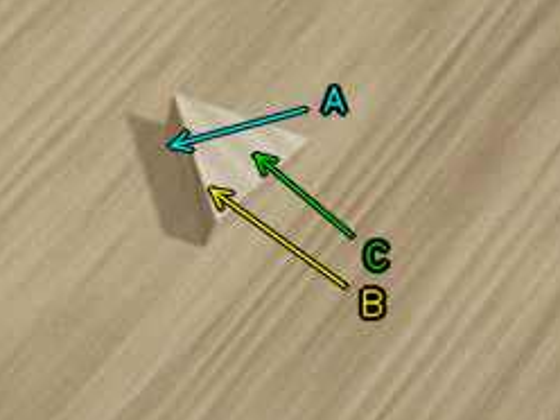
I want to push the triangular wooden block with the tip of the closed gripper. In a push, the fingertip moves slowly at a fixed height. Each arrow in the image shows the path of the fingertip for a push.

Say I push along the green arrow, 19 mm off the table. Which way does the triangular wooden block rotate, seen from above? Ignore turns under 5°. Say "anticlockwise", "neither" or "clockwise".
anticlockwise
